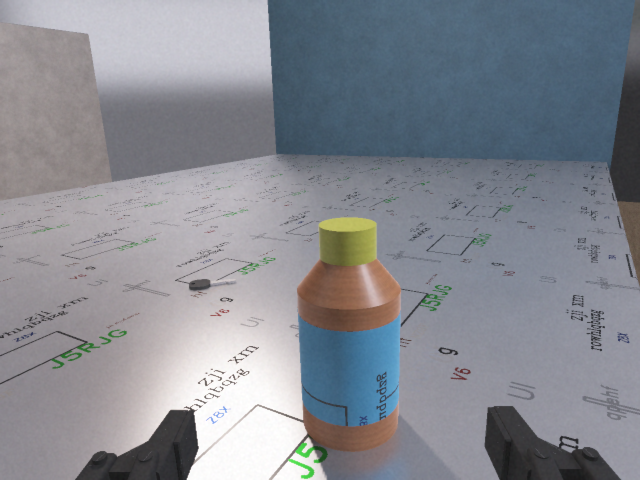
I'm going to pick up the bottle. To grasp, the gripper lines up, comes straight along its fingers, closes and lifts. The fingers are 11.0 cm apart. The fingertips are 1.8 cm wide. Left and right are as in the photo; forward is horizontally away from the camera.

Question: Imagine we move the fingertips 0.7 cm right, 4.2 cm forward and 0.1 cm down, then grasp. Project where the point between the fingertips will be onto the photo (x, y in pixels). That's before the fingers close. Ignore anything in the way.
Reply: (351, 367)

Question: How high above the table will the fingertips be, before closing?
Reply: 4.6 cm

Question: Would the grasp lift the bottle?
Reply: No.
